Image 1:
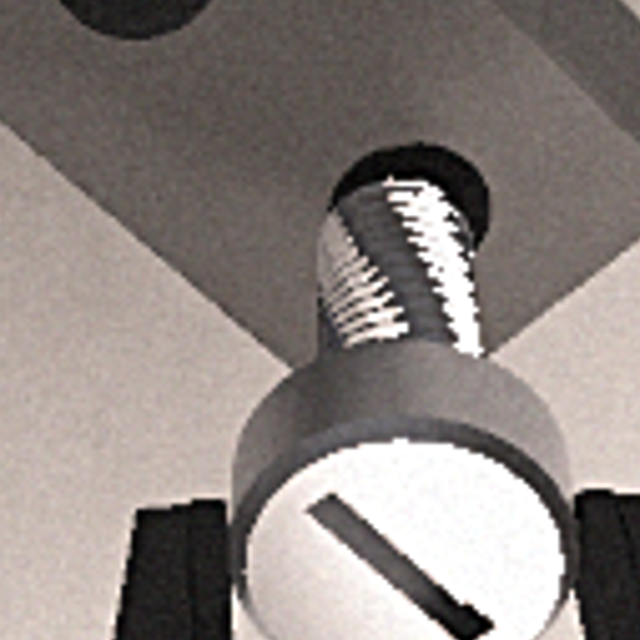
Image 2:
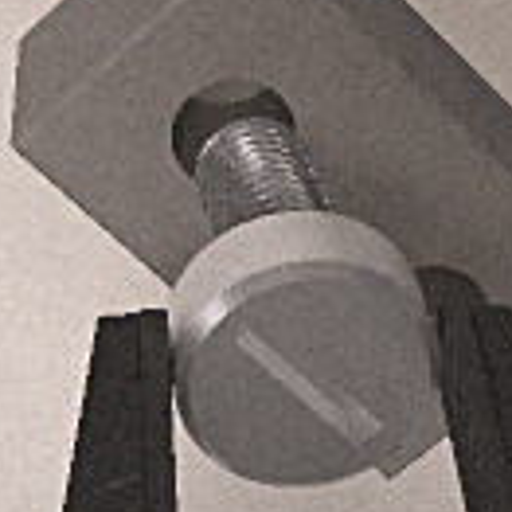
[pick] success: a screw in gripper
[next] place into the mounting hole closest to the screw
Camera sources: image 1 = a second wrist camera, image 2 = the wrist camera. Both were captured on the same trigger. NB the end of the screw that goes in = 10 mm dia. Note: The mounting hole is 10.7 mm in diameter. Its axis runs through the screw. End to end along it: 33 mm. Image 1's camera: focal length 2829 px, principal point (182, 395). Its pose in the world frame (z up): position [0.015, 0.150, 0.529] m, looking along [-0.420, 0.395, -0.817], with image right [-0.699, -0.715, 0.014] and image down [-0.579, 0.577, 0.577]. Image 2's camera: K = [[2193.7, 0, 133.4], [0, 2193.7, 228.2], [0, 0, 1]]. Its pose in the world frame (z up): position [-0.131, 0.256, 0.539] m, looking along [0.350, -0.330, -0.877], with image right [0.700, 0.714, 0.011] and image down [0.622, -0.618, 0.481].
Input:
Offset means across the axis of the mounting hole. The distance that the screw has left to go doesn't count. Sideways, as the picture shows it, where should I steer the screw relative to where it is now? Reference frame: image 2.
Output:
Further left
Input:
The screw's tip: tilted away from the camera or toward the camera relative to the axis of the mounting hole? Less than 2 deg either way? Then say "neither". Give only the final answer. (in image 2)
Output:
neither
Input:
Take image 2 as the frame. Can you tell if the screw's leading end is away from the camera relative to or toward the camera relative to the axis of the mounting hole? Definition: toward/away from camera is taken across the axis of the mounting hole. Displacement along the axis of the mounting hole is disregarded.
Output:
Away
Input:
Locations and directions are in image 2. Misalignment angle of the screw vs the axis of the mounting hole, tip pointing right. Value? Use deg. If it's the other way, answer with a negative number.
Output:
-3
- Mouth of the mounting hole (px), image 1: (410, 213)
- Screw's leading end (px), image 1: (394, 243)
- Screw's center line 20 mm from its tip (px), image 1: (399, 427)
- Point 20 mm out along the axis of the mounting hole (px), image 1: (436, 390)
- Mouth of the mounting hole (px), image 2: (233, 136)
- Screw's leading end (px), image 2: (253, 168)
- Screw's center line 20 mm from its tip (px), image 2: (285, 290)
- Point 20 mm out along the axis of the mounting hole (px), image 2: (247, 251)
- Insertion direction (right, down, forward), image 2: [-0.01, -0.48, 0.88]
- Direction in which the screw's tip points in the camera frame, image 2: [-0.07, -0.48, 0.87]
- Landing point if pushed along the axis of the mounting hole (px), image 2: (249, 143)
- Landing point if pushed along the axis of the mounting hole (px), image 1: (389, 204)
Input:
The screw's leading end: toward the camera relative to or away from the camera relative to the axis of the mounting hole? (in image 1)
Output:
Toward
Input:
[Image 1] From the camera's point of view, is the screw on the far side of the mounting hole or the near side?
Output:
The near side
